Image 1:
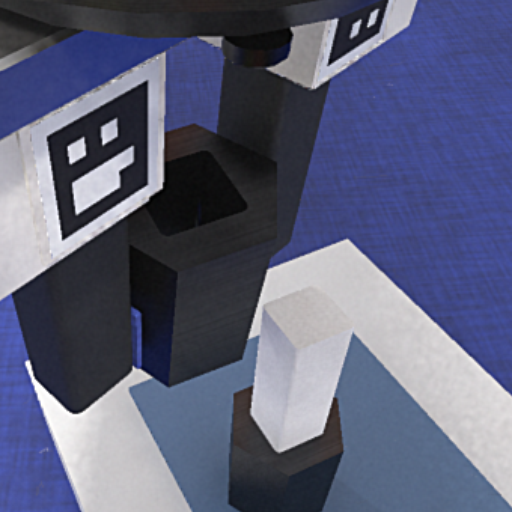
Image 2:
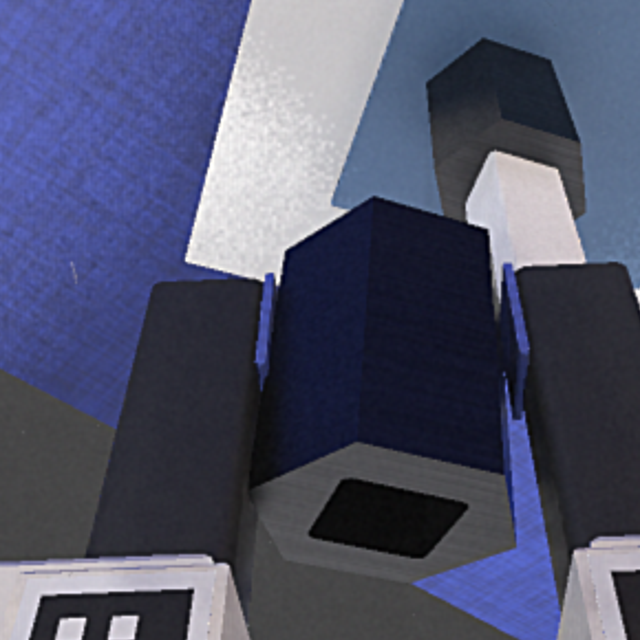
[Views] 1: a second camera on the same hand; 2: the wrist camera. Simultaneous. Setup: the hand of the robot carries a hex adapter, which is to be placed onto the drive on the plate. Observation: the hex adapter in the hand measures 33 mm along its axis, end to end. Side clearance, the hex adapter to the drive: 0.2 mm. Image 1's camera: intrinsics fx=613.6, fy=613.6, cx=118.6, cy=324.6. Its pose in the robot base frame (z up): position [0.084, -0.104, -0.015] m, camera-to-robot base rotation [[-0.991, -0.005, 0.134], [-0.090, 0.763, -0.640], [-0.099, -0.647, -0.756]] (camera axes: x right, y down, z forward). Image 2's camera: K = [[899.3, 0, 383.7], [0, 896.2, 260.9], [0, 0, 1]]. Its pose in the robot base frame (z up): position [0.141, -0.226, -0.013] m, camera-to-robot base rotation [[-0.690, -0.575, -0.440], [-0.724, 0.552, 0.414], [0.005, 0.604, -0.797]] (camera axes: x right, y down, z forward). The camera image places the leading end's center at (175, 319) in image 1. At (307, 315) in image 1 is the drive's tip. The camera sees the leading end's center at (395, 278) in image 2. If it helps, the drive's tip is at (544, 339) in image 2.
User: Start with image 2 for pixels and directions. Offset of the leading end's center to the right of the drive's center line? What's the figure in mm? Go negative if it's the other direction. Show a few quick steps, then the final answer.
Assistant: Leading end at (395, 278), drive at (544, 339)
Gap along the axis ≈ 4.5 mm
Pushed straight on, it lands at (394, 256)
Its miss has a component of 137.2 px to the left
Scale that way ≈ 7.48 px/mm
Offset = 137.2 / 7.48 = 18.3 mm
=> -18.3
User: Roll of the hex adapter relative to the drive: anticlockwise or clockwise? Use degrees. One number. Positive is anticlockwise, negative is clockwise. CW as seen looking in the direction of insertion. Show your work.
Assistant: Across its leading end, its midline runs from (292, 250) to (493, 305)
Matched to the drive, that would run from (291, 252) to (494, 303)
So it's rolled about 1° clockwise
=> -1
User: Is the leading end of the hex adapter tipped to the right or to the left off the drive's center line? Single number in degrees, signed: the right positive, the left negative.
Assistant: 4
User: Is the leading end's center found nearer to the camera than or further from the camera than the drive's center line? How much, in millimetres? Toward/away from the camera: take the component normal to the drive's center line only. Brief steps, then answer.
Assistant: Image 2: leading end at (395, 278), drive at (544, 339)
Image 1: leading end at (175, 319), drive at (307, 315)
Let g be the gap along the axis, d the offset away from image 2's camera, and s the offset to the right in image 2
s ≈ -18.4 mm
In image 2 it looks -11.1 mm out along the axis: 0.68 g + 0.73 d + 0.08 s = -11.1
In image 1 it looks -5.2 mm out along the axis: 0.67 g - 0.26 d + 0.7 s = -5.2
Solving: g = 4.7 mm, d = -17.5 mm
=> nearer, 17.5 mm
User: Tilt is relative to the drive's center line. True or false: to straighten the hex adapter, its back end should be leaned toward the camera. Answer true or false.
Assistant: true
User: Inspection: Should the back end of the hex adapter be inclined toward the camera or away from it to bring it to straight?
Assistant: The back end should be inclined 8° toward the camera.
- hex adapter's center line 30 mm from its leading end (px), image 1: (185, 207)
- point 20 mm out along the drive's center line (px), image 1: (323, 236)
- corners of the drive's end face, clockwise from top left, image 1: (261, 305), (317, 283), (356, 326), (297, 350)
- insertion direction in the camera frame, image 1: [0.10, 0.65, 0.76]
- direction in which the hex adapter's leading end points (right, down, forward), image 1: [0.03, 0.54, 0.84]
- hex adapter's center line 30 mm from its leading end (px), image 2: (387, 492)
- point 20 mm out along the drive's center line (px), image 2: (568, 449)
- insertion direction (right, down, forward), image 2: [-0.01, -0.60, 0.80]
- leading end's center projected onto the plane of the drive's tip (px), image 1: (176, 335)
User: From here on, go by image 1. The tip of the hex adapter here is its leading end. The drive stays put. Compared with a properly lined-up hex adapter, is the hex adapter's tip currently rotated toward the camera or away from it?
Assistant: The tip is rotated 7° away from the camera.
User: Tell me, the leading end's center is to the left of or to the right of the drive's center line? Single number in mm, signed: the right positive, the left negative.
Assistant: -24.3
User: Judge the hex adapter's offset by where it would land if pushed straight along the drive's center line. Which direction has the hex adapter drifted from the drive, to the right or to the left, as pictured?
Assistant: It has drifted to the left.
